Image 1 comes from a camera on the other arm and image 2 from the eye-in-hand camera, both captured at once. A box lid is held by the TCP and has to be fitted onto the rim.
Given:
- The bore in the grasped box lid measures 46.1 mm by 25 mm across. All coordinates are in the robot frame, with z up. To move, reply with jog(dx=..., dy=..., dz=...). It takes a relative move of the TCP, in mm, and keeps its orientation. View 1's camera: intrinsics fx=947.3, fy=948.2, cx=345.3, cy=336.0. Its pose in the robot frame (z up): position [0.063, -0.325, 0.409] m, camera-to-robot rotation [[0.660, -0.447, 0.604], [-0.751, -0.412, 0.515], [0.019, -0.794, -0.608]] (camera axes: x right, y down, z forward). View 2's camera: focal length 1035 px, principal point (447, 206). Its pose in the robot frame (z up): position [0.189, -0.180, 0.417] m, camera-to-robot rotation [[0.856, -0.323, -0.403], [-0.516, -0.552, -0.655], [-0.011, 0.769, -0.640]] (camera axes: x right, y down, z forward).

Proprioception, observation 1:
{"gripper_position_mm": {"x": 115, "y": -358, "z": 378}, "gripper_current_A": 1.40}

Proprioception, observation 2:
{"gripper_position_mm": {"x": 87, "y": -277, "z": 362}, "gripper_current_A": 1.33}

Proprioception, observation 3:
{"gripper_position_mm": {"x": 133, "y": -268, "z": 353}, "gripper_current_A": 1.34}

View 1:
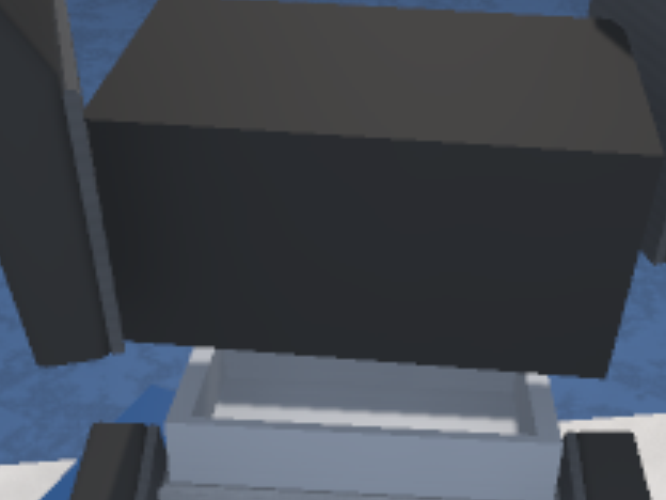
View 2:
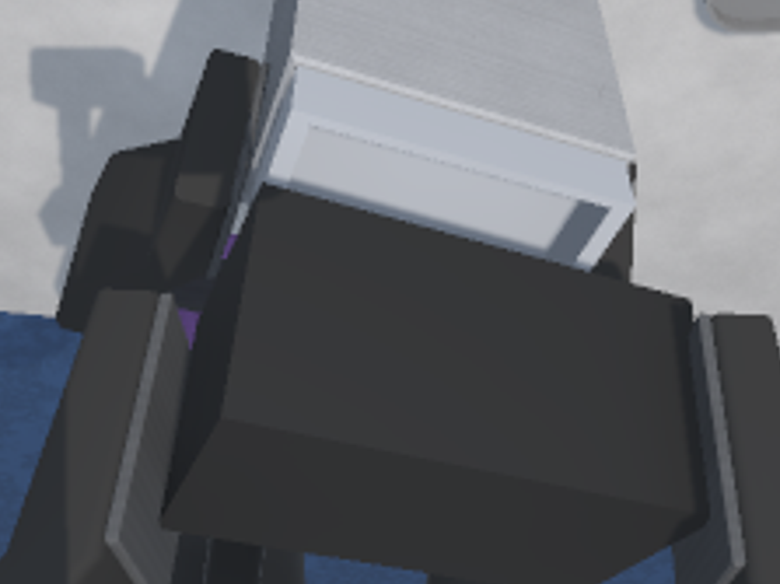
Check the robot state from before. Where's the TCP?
{"x": 133, "y": -268, "z": 353}
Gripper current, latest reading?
1.34 A
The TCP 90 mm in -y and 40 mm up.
jog(dx=0, dy=-90, dz=40)
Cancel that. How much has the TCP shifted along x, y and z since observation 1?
{"x": 18, "y": 90, "z": -25}
